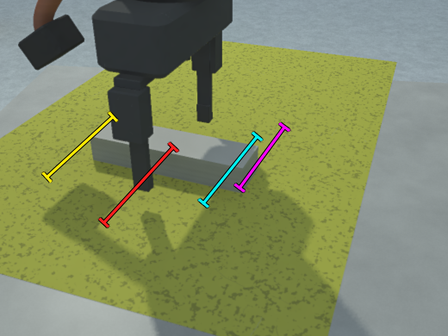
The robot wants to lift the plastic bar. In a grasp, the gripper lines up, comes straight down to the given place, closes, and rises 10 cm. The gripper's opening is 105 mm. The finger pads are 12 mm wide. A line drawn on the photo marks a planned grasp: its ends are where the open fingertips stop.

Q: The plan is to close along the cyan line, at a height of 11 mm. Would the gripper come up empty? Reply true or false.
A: false
